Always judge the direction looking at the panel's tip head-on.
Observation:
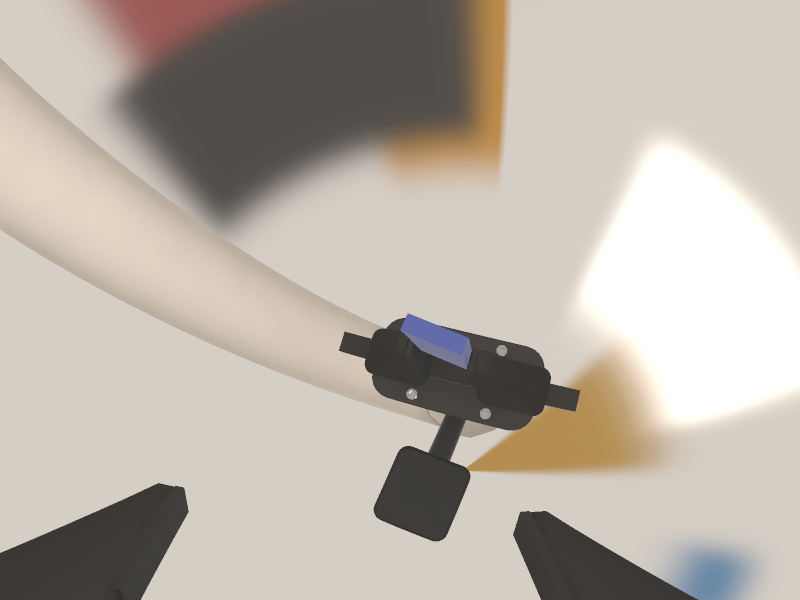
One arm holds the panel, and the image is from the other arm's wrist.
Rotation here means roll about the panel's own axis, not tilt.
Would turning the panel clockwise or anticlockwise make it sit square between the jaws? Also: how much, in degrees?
8° anticlockwise
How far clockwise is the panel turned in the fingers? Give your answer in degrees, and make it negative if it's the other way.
8
